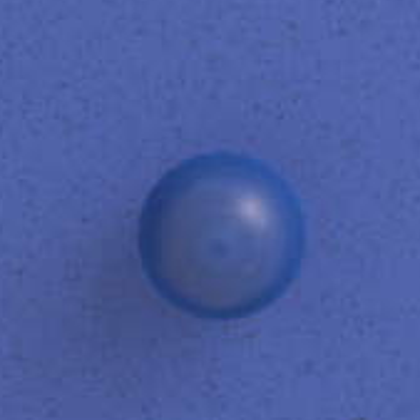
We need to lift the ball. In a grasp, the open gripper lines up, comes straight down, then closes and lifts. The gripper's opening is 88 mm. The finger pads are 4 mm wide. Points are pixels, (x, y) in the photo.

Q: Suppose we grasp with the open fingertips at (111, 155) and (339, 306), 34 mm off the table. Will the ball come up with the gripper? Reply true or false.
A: true
